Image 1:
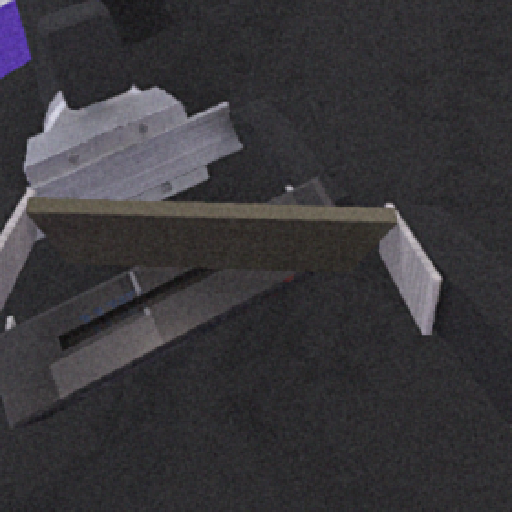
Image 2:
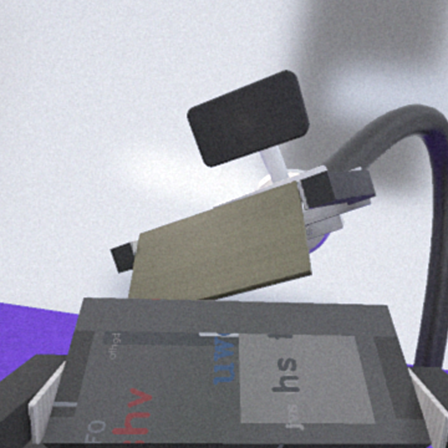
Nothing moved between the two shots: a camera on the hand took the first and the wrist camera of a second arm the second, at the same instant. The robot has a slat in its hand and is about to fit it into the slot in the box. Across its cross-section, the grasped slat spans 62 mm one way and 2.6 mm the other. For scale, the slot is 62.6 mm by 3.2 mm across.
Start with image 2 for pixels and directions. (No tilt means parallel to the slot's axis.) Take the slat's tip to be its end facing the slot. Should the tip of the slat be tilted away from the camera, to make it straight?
No
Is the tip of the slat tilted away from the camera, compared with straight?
Yes
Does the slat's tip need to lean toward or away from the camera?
It needs to lean toward the camera.
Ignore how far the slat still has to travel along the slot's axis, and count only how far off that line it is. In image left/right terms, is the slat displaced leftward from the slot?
Yes
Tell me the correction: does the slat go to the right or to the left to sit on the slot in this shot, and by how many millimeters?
To the right, 4.4 millimeters
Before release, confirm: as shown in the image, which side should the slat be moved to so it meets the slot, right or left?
Right
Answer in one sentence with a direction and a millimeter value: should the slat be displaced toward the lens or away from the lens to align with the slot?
It should be displaced 0.7 mm away from the lens.
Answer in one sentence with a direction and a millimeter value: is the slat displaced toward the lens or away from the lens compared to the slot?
It is displaced 0.7 mm toward the lens.
